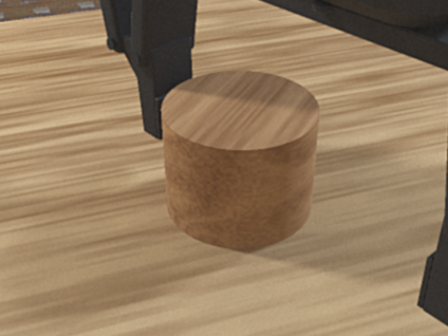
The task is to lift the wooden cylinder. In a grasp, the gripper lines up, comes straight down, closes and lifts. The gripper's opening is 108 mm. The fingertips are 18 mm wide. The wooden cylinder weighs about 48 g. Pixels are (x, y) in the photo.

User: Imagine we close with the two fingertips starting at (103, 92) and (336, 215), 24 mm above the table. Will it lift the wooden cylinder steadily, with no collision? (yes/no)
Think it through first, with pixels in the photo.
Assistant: Way in: clear.
The fingers overlap it by 14 mm from their tips.
Width at the pads: 50 mm
Once gripped, the pads press on it head-on.
Weight: about 48 g
Center of mass: (239, 155), 9 mm horizontally from the middle of where it's gripped
The pads can hold that.
Answer: yes
